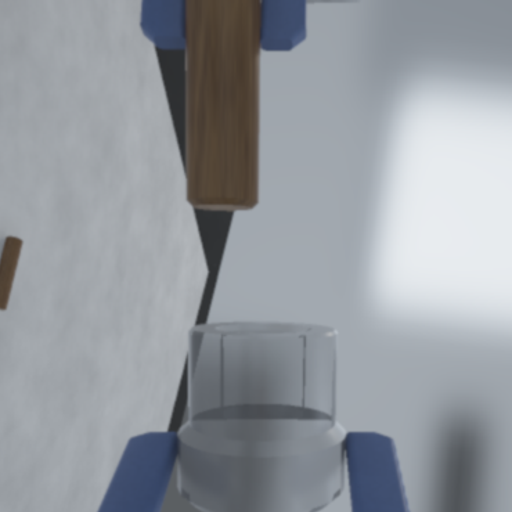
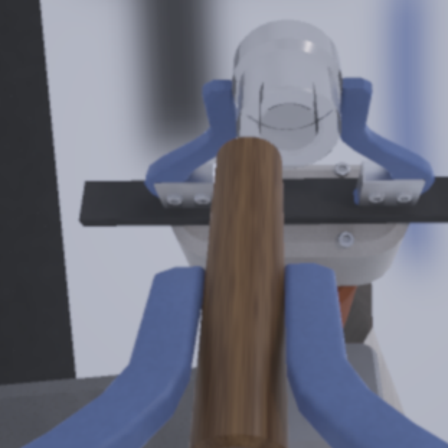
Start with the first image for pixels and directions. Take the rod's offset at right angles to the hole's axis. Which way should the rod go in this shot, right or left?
It should go right.
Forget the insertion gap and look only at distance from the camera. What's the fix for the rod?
Move it toward the camera.
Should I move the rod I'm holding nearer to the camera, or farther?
I should move it nearer.
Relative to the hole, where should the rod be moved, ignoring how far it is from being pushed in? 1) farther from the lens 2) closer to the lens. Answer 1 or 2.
2
